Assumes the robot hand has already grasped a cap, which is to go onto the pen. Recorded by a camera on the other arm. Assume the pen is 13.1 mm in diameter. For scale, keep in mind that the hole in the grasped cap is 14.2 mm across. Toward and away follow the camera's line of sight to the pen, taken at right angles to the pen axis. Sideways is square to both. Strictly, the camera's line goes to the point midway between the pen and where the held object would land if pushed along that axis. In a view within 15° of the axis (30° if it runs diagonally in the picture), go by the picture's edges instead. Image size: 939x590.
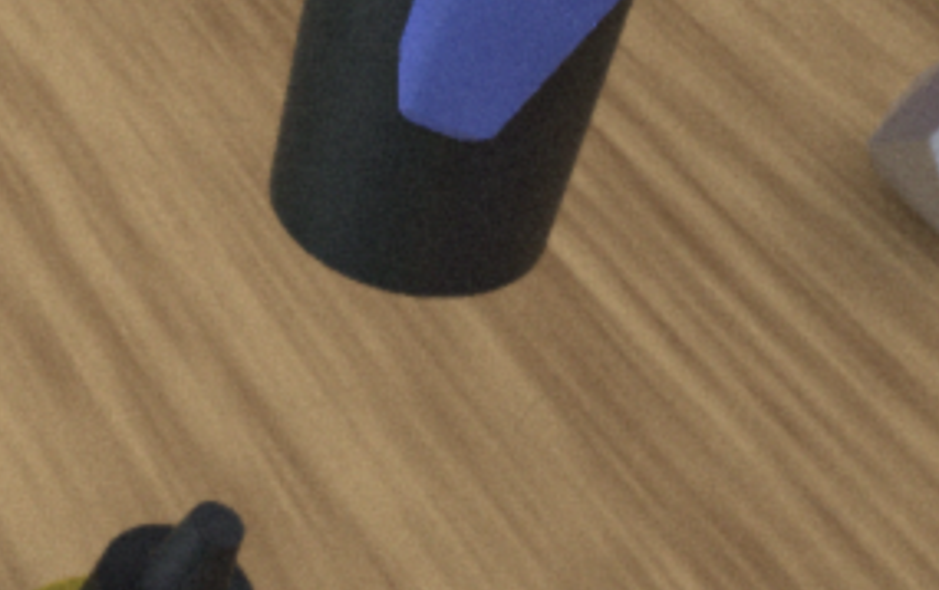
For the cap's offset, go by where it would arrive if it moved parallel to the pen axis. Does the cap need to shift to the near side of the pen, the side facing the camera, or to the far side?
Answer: near
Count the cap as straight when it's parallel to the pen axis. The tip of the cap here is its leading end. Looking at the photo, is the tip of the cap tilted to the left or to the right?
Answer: To the right.
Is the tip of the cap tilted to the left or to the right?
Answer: The tip is tilted to the right.
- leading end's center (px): [407, 209]
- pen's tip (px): [217, 523]
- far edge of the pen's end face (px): [228, 506]
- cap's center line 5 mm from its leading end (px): [427, 137]
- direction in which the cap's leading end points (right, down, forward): [-0.13, 0.68, 0.73]
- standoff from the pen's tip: 25.7 mm
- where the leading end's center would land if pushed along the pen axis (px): [241, 489]
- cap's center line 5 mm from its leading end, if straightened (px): [447, 142]
